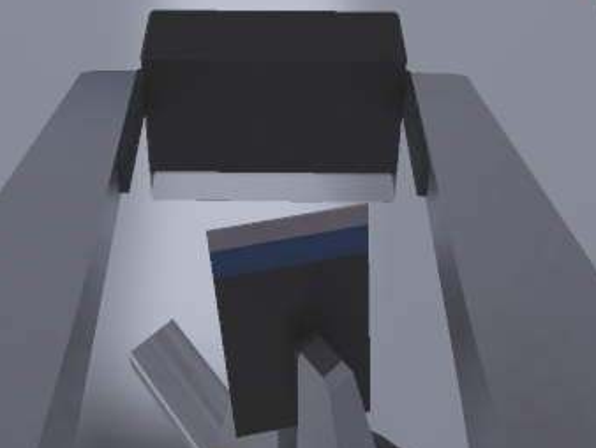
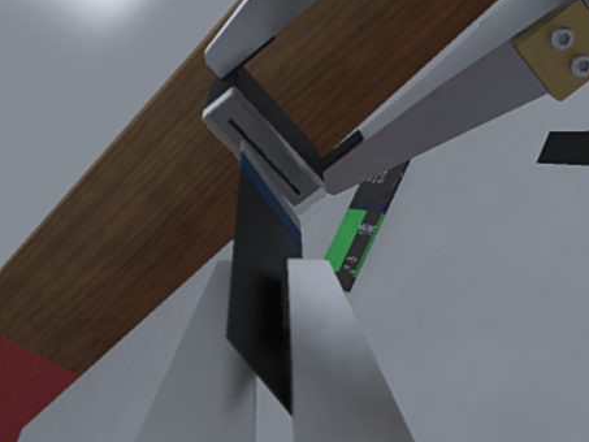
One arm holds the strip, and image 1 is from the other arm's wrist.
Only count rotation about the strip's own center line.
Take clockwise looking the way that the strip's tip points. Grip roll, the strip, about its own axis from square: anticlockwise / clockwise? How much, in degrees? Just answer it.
anticlockwise, 31 degrees
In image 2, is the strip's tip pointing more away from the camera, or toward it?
away
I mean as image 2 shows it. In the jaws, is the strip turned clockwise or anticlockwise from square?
anticlockwise
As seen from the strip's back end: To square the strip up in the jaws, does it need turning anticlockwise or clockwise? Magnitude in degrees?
clockwise, 31 degrees
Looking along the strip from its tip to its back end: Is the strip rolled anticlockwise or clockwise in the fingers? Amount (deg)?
clockwise, 31 degrees
